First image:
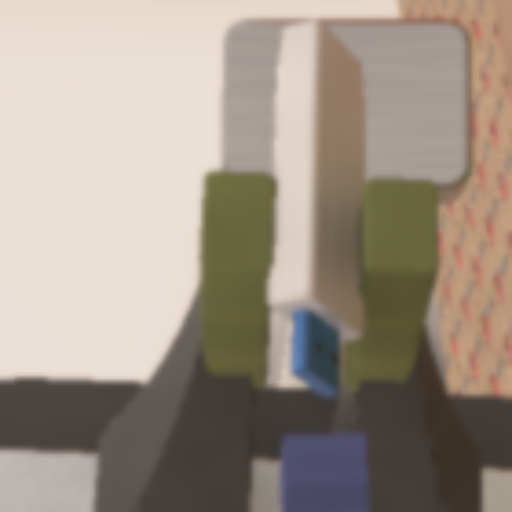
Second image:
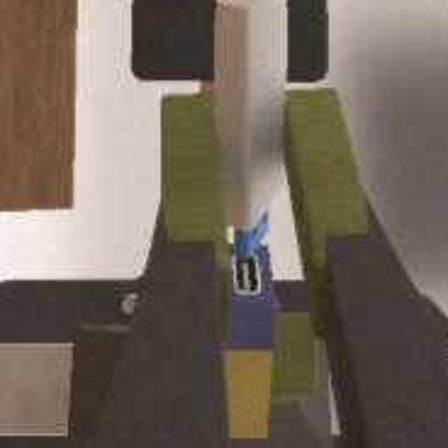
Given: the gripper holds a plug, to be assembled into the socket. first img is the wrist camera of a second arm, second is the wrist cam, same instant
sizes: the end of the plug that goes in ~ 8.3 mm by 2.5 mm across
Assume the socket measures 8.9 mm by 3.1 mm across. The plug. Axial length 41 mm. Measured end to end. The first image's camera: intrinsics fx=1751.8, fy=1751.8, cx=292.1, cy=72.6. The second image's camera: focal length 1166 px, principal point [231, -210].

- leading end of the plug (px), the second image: [252, 242]
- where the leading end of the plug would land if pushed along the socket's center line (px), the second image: [248, 294]
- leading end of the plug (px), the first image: [315, 384]
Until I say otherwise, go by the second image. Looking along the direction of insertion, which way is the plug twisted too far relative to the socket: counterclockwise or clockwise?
clockwise
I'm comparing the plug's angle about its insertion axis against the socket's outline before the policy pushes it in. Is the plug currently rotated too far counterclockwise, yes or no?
No.
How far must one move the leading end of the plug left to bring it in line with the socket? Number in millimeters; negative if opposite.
0.5
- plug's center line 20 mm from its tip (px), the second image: [251, 123]
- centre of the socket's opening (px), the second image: [246, 273]
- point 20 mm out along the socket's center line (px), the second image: [254, 157]
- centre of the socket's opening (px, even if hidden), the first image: [320, 454]
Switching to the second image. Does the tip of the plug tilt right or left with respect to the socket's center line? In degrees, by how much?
3 deg right
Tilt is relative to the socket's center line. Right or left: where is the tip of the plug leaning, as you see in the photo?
right
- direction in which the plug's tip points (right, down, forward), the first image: [-0.03, 0.86, -0.51]
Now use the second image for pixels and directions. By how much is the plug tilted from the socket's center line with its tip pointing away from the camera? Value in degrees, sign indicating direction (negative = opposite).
3
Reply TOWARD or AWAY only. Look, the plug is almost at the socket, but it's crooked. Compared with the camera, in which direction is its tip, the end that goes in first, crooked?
AWAY
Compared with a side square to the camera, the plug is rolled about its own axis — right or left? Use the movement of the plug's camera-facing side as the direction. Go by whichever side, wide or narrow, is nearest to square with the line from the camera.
left
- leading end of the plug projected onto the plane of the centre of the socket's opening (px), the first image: [318, 467]
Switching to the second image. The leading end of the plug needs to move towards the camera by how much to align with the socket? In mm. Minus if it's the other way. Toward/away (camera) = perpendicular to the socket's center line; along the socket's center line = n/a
-4.5
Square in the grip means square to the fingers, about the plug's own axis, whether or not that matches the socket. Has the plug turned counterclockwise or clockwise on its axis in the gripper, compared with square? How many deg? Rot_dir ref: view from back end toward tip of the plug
30 deg clockwise
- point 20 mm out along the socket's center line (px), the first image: [313, 268]
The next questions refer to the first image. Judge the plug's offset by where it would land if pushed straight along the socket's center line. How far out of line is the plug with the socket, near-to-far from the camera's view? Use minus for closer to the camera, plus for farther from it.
+4.6 mm
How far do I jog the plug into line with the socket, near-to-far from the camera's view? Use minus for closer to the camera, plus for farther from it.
-4.6 mm
